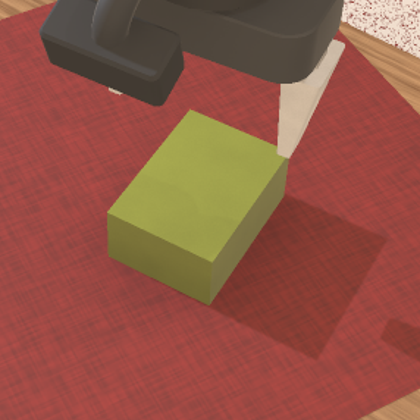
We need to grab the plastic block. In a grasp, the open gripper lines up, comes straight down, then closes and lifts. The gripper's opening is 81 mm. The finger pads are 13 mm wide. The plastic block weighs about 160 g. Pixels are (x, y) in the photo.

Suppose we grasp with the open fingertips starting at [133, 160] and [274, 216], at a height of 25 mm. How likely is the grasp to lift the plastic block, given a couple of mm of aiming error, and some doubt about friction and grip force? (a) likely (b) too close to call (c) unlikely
a
